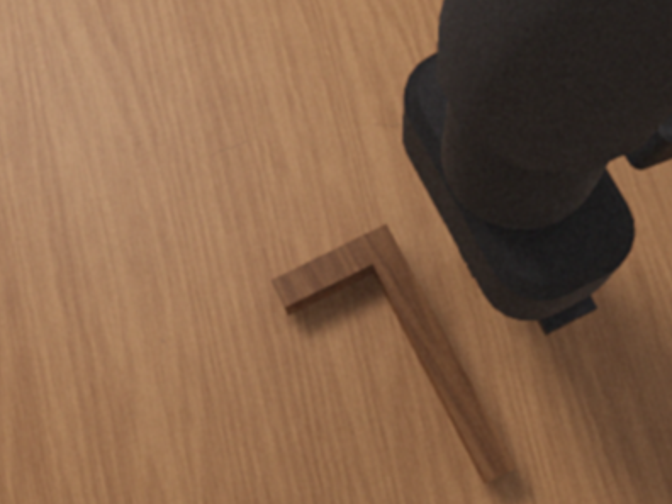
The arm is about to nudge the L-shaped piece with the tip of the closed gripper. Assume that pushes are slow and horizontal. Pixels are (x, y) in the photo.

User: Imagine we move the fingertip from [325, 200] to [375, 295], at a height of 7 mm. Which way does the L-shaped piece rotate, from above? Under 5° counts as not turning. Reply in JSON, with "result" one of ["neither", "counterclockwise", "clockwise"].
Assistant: {"result": "neither"}
